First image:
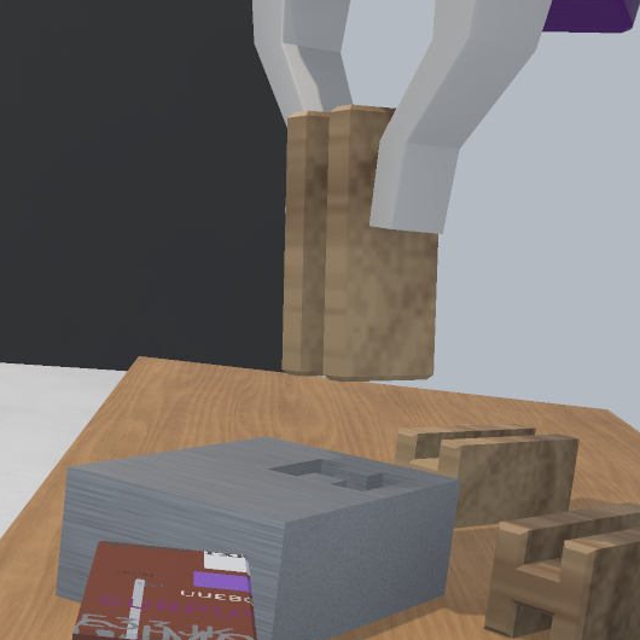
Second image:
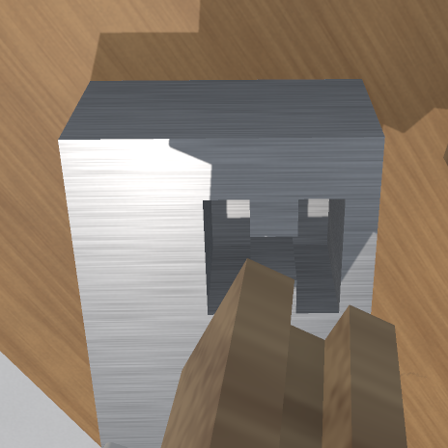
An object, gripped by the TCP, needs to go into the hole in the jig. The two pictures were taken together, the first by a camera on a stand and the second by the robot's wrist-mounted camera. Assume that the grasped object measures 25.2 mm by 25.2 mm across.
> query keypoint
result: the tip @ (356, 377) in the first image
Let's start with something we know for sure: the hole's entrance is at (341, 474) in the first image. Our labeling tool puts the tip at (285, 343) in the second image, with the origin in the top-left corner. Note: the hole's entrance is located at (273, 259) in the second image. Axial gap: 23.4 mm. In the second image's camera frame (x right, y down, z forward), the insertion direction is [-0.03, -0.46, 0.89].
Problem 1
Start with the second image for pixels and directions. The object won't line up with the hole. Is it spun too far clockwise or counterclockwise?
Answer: It's spun 26.0° too far clockwise.
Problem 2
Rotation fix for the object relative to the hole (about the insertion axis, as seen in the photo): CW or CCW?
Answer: CCW
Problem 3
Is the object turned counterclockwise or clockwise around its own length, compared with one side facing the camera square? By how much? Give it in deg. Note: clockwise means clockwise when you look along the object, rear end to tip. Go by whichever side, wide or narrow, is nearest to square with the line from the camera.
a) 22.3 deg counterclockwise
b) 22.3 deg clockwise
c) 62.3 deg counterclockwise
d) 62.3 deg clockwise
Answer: b
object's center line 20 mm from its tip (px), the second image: (275, 440)
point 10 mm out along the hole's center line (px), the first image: (346, 432)
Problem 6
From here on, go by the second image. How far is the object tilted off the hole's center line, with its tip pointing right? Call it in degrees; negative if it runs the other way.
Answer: 6.3
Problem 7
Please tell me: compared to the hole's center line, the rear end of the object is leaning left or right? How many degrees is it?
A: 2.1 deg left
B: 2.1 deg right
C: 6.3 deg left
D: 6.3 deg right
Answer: C
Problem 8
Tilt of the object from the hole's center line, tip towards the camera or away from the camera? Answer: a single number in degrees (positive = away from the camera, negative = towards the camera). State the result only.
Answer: 0.4
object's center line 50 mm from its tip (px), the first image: (362, 158)
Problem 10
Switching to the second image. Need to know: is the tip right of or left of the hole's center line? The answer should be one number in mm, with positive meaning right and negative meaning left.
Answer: 1.1
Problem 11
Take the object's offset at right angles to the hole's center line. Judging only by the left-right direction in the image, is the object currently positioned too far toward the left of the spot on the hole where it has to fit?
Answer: No
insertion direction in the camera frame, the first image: [-0.11, 0.98, 0.18]
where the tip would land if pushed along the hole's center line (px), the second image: (279, 261)
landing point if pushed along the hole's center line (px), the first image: (344, 475)
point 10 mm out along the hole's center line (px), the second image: (275, 290)
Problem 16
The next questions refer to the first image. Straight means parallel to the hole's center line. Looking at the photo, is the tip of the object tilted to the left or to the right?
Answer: To the right.
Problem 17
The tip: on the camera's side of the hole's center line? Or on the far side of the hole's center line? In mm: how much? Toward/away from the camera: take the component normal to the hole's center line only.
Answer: camera's side, 0.9 mm
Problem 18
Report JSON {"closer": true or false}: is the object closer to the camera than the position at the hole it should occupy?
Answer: {"closer": true}
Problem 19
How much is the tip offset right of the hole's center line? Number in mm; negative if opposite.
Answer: 0.8
